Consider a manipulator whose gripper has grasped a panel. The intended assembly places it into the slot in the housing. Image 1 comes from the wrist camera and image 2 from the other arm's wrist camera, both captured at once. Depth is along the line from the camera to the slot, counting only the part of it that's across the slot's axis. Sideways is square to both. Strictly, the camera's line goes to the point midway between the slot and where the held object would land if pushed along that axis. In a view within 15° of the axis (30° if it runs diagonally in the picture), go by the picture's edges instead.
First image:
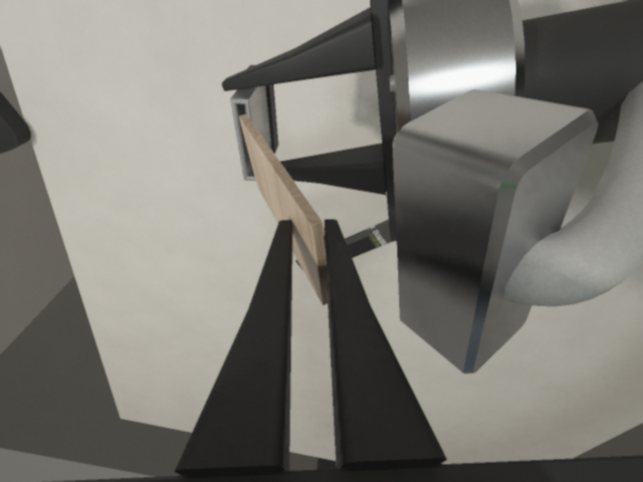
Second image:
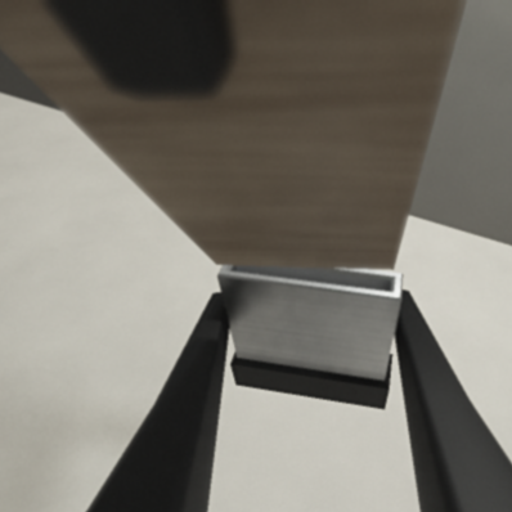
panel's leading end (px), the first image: [252, 153]
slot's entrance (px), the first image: [245, 144]
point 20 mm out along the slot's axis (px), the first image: [232, 169]
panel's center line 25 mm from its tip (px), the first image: [271, 185]
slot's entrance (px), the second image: [310, 273]
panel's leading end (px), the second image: [303, 260]
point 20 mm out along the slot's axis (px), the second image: [308, 184]
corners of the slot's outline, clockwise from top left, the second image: [234, 258], [392, 278], [391, 290], [229, 268]
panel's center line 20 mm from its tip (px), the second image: [285, 210]
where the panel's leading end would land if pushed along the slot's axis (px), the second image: [304, 289]
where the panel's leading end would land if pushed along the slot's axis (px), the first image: [256, 144]
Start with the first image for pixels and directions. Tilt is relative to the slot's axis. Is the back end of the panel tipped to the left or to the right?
right
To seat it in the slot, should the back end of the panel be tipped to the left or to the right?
left
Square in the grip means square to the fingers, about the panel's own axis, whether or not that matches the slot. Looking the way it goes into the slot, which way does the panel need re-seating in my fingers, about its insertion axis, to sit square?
Clockwise
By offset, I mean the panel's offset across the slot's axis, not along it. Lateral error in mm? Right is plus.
3.9 mm
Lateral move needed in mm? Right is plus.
-3.9 mm
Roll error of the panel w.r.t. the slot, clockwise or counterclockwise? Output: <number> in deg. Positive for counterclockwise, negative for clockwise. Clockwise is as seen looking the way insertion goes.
6
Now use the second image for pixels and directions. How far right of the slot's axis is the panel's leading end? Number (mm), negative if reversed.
-1.1
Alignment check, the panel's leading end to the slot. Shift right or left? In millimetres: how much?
1.1 mm right
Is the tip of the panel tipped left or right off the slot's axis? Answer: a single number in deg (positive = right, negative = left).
6
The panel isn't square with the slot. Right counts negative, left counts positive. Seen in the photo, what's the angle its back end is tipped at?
6°
